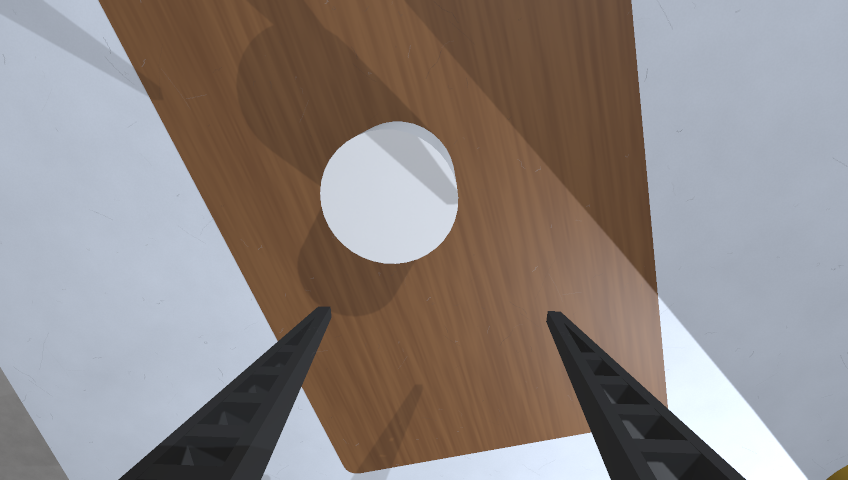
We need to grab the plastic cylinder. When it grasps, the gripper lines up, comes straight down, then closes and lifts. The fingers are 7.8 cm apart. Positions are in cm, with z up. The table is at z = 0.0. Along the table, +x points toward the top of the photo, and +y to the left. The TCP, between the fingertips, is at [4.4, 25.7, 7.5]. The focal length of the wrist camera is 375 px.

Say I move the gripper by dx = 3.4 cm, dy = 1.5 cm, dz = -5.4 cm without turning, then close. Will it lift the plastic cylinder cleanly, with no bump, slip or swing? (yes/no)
yes

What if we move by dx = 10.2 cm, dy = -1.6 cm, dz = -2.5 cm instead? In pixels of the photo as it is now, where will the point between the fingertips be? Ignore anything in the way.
[493, 2]

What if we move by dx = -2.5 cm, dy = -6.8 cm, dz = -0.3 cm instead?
[612, 370]
